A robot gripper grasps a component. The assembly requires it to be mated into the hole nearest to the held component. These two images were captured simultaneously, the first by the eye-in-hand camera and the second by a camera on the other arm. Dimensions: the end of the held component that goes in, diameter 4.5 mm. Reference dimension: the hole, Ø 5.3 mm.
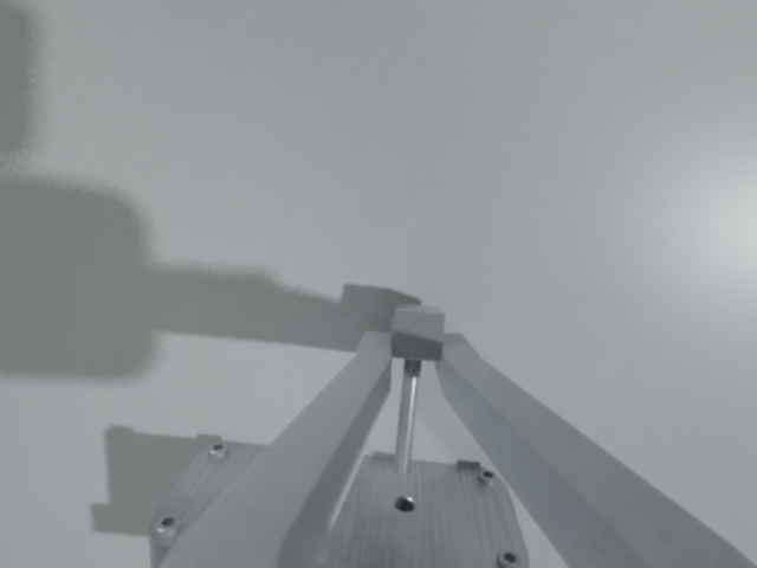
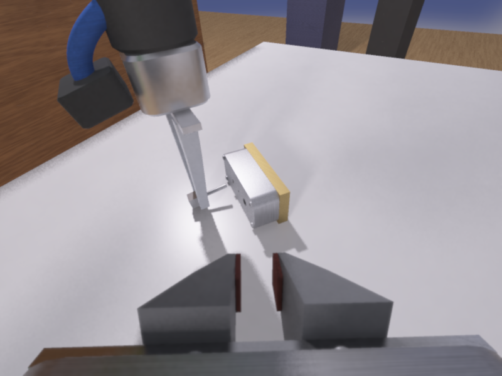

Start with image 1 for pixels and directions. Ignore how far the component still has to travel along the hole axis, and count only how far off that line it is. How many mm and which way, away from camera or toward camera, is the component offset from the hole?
1.2 mm away from the camera.

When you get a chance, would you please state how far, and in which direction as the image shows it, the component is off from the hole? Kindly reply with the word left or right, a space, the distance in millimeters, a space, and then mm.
left 1.9 mm

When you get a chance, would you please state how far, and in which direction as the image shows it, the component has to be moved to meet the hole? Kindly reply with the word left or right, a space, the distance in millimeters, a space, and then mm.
right 1.9 mm

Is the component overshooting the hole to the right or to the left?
left

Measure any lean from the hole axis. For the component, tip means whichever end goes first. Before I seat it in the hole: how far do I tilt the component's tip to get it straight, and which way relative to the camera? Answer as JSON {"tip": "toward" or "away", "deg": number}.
{"tip": "away", "deg": 9}

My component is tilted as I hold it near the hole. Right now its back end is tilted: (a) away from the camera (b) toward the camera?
a
